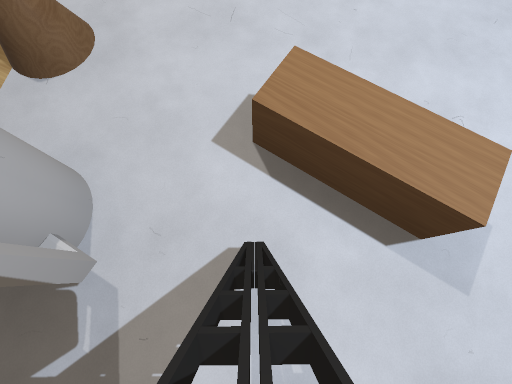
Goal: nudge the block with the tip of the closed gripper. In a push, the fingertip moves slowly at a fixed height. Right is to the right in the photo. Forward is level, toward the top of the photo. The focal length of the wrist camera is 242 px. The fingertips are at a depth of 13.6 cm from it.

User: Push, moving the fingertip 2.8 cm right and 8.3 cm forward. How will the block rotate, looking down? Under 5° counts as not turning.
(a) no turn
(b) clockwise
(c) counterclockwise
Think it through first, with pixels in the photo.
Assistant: The push goes from (254, 248) to (296, 122).
In the photo, it goes mostly up.
The center of mass is at (359, 145). Projected to the push's height, it's at (354, 151).
The push's line passes left of the center of mass.
Pushing up, left of the center of mass, turns it clockwise.
Answer: b
